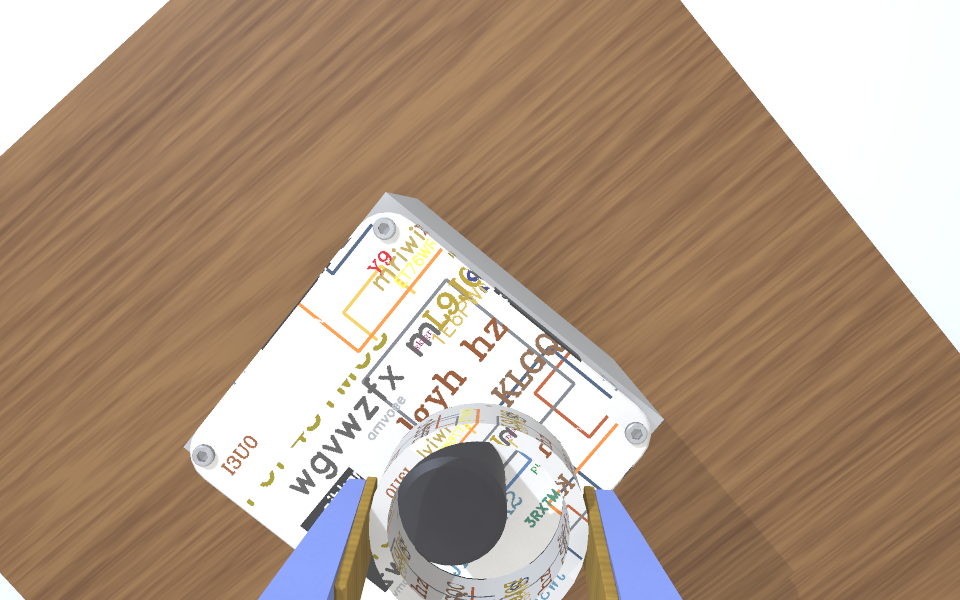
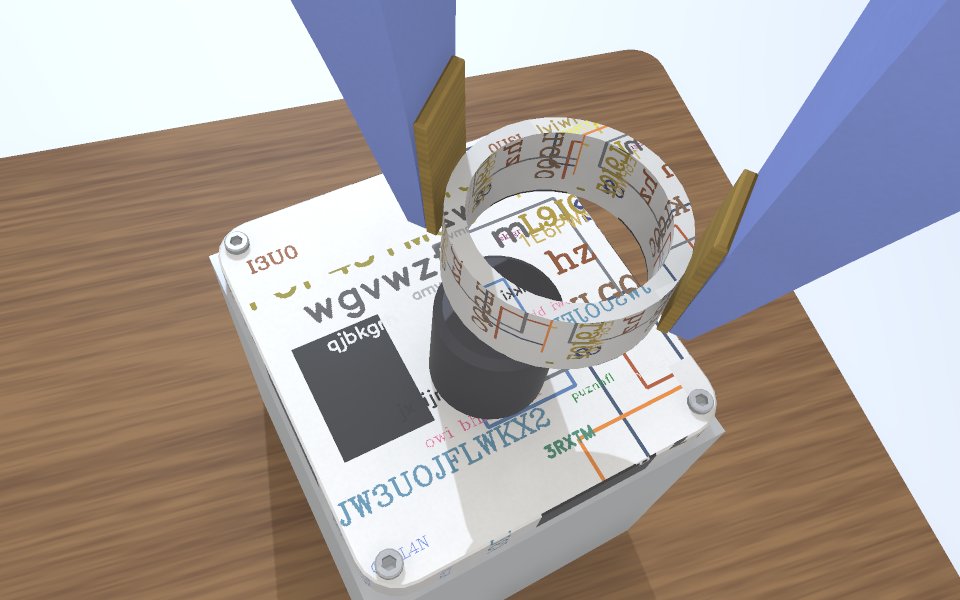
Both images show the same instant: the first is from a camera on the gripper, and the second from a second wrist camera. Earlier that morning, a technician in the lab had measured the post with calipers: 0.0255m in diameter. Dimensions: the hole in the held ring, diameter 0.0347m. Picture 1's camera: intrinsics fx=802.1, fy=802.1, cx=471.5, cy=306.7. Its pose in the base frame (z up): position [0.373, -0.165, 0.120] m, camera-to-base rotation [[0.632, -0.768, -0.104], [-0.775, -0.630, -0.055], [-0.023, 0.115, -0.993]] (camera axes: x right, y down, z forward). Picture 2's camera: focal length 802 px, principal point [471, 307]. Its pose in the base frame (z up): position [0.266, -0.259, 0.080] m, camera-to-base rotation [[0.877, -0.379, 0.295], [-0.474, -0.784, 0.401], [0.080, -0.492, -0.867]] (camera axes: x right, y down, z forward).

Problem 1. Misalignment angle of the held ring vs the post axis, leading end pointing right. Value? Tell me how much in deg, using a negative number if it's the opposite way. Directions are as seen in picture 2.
0
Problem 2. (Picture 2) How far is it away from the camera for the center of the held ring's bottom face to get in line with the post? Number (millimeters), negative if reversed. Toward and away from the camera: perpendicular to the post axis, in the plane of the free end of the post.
-5.8
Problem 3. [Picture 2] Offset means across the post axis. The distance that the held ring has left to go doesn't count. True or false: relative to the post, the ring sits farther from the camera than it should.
True
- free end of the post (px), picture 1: [450, 514]
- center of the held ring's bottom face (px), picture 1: [479, 499]
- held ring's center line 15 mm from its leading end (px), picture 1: [478, 527]
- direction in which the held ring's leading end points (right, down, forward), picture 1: [0.03, -0.11, 0.99]
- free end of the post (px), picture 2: [500, 306]
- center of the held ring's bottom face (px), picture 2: [553, 266]
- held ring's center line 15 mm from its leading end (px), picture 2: [568, 218]
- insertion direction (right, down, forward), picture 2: [-0.08, 0.49, 0.87]
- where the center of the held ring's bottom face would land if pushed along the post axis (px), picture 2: [545, 292]
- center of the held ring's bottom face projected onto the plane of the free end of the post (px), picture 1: [480, 485]
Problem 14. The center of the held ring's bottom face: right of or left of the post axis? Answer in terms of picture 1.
right
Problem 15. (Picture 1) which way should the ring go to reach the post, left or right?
left
